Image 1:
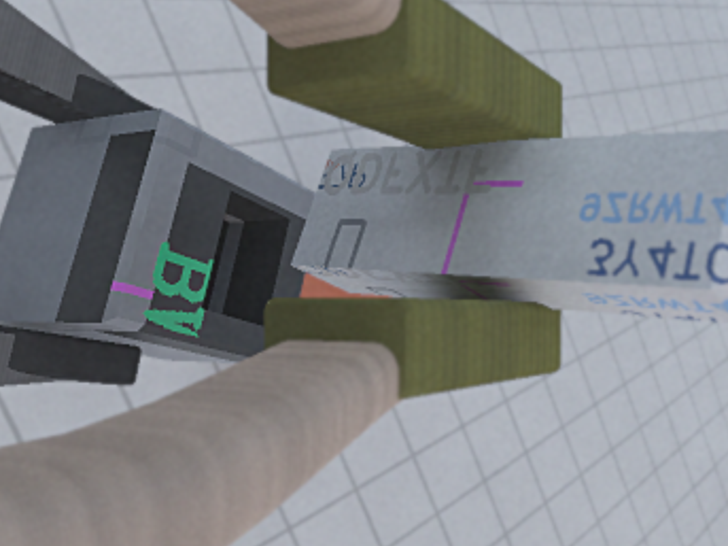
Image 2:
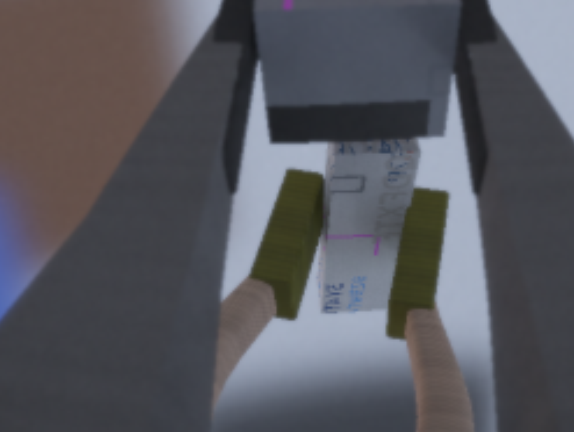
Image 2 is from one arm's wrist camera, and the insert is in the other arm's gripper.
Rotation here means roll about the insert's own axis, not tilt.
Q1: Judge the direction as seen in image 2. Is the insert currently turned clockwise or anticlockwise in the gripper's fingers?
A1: Anticlockwise
